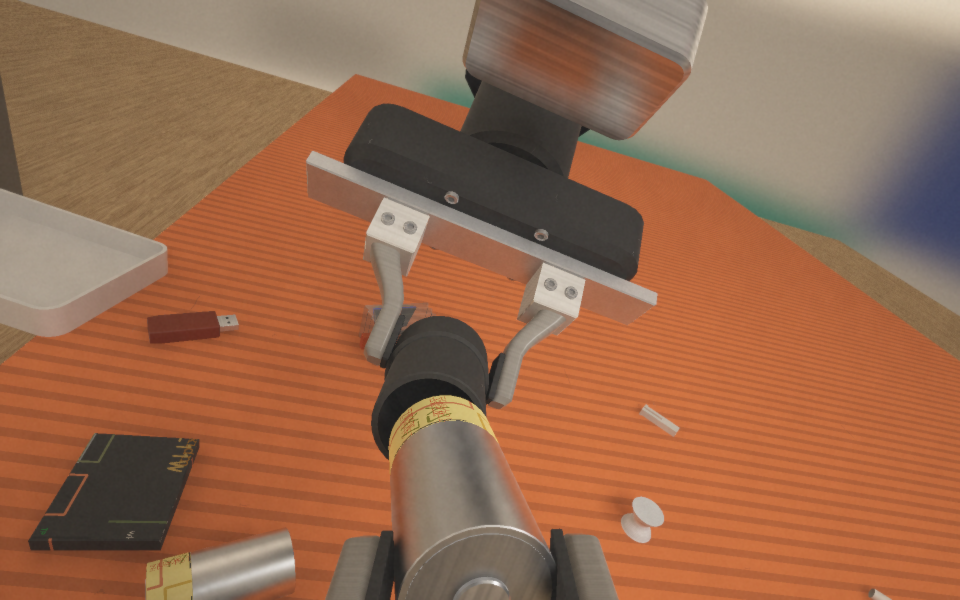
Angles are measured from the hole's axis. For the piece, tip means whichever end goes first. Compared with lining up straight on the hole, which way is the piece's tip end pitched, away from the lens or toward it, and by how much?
Away from the lens, 3°

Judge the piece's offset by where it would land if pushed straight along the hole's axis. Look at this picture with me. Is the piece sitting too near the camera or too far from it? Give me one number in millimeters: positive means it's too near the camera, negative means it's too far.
-1.3 mm

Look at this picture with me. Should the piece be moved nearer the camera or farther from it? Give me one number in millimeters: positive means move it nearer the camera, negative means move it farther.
+1.3 mm

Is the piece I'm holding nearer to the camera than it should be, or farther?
It's farther than it should be.

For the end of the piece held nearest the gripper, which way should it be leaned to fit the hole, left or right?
left

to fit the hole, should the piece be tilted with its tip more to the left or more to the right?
right

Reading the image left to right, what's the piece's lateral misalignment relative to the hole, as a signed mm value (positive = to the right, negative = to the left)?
+3.7 mm

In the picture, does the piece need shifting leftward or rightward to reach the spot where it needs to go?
It needs shifting leftward.
